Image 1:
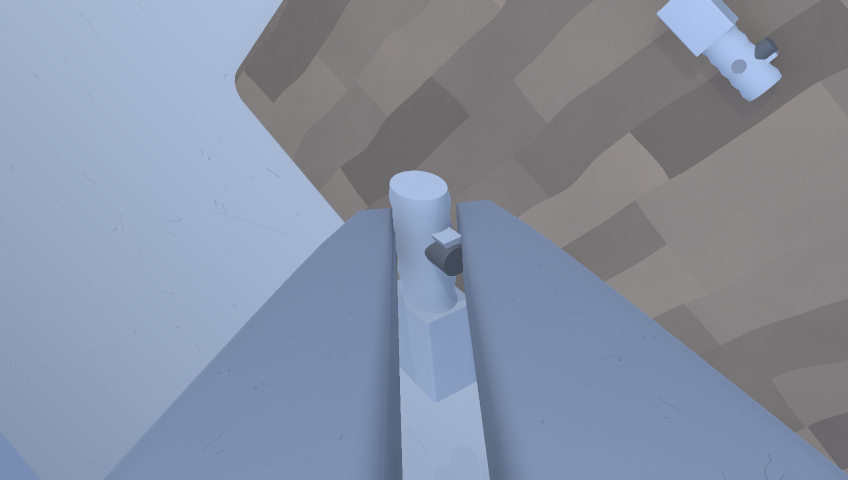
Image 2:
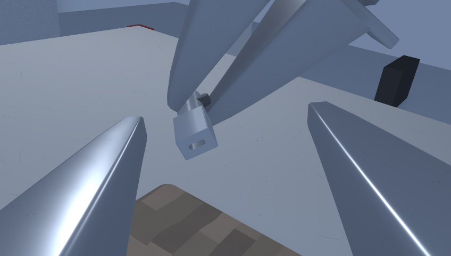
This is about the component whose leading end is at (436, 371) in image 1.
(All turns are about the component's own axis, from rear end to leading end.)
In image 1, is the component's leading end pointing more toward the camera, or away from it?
away
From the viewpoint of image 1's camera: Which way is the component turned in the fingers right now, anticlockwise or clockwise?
anticlockwise
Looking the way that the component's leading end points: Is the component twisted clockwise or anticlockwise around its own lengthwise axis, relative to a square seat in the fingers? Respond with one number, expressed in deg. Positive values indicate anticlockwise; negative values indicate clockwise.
30
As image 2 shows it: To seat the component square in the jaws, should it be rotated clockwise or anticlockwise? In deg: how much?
anticlockwise, 30°
